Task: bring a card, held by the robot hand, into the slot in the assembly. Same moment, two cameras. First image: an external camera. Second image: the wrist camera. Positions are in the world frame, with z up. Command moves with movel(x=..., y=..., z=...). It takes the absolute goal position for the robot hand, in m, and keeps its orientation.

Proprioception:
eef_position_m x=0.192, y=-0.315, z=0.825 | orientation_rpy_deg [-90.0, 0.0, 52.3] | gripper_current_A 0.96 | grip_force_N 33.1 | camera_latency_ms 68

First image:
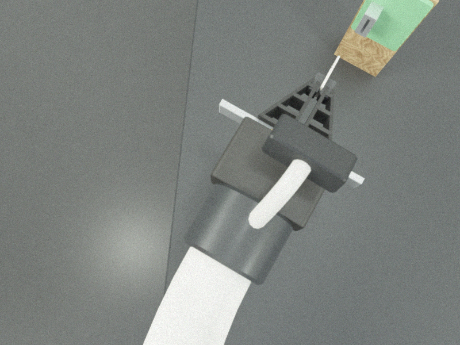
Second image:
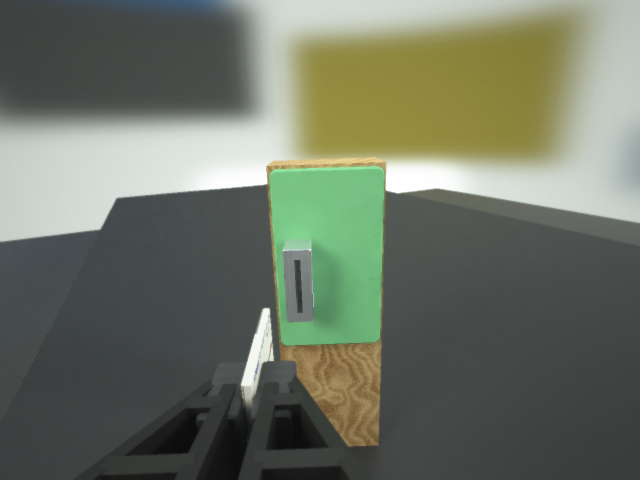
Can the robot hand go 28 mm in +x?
movel(x=0.220, y=-0.315, z=0.825)
